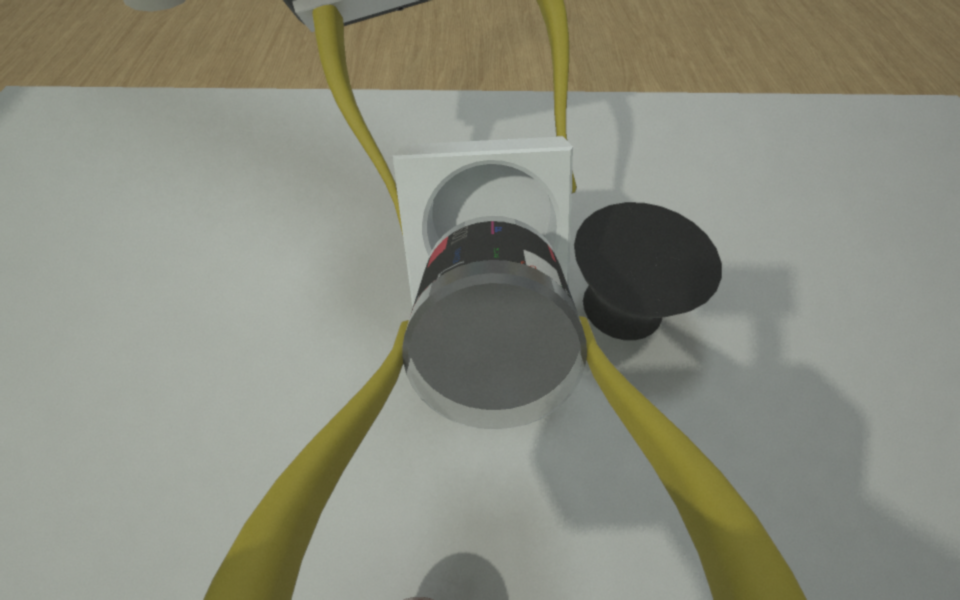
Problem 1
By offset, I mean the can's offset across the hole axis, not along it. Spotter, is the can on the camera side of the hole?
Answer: No
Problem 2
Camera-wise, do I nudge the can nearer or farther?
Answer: nearer
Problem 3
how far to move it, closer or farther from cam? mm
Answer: closer, 9 mm
